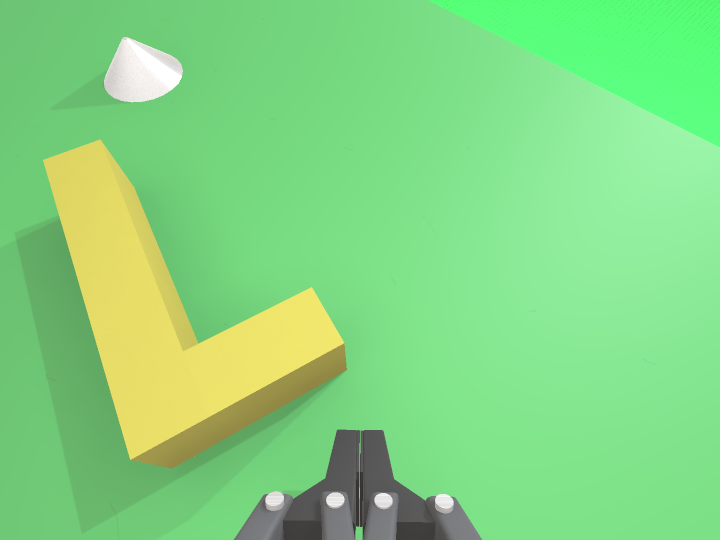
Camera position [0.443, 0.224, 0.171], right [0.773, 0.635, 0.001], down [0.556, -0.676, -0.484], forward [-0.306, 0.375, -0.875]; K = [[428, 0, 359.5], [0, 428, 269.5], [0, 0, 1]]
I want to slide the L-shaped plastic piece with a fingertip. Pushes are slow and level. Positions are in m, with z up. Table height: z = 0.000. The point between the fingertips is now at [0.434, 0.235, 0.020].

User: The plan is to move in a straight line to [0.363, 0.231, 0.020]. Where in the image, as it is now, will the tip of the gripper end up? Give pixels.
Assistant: [206, 334]

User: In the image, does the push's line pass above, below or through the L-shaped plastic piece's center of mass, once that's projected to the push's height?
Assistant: Through it

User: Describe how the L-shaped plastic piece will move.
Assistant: It slides along with almost no turn.
